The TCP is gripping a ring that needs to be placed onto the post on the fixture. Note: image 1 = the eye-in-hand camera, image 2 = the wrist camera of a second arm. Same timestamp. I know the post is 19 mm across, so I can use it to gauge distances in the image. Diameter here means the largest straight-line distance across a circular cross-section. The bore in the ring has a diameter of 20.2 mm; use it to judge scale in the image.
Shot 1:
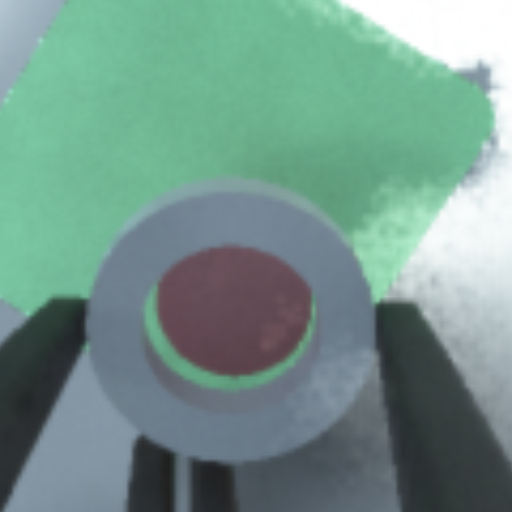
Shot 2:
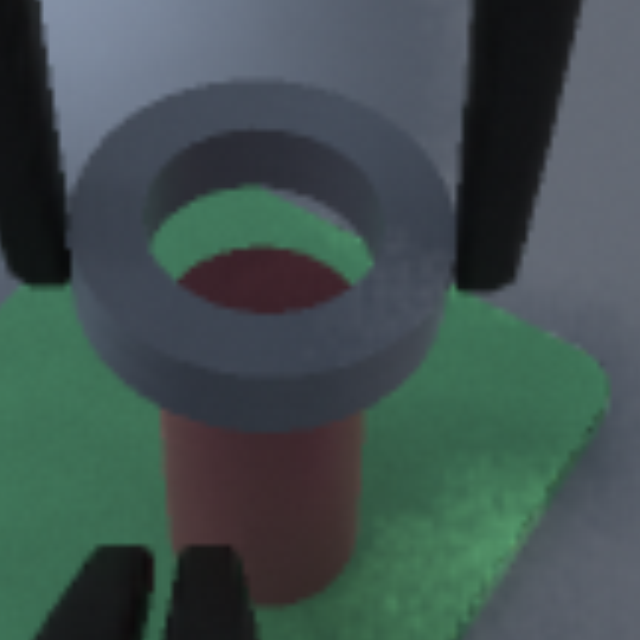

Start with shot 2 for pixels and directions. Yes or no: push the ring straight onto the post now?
No. Swing the ring's tail end 3.3 deg to the left, pivoting on its leading end. Shift the ring 1.1 mm toward the viewer. Then guide it straight on.
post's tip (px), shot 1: (233,304)
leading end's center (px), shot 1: (230,310)
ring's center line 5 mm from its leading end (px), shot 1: (231,324)
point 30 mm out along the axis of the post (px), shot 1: (222,391)
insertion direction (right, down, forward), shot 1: [-0.02, -0.01, 1.00]
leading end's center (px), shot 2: (259,274)
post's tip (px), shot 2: (261,328)
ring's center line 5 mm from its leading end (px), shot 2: (262,237)
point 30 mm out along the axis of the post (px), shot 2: (258,82)
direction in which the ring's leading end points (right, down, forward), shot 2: [-0.06, 0.73, 0.68]
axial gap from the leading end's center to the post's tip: 6.0 mm
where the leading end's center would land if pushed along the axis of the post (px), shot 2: (259,318)
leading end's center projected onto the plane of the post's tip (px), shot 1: (232,296)
